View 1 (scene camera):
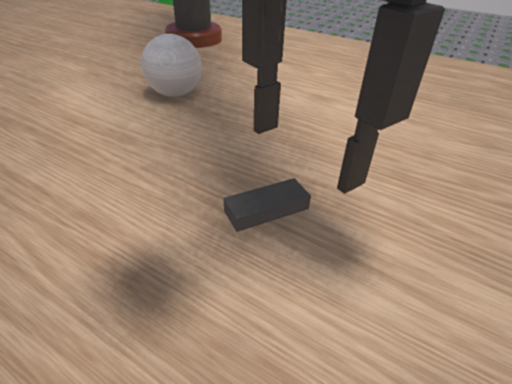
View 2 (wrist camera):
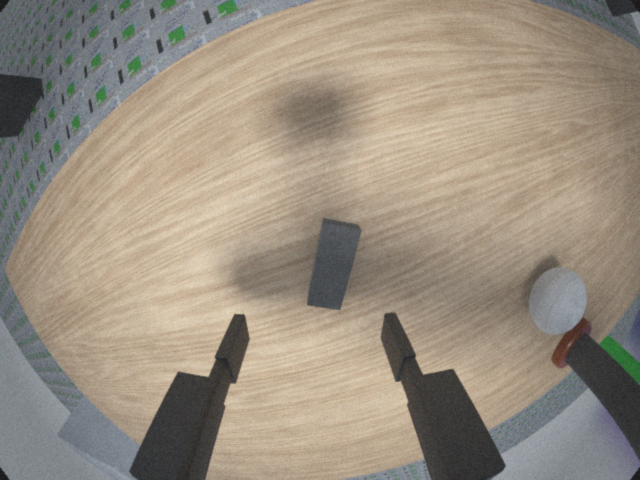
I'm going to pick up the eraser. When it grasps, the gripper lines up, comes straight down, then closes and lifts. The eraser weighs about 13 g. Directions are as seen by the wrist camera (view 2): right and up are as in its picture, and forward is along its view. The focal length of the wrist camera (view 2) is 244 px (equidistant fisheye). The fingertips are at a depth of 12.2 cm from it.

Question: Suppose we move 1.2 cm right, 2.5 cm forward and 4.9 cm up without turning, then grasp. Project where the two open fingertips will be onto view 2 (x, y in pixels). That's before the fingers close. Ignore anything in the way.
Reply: [275, 236] and [392, 235]

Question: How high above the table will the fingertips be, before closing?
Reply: 0.7 cm

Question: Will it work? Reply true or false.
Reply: true
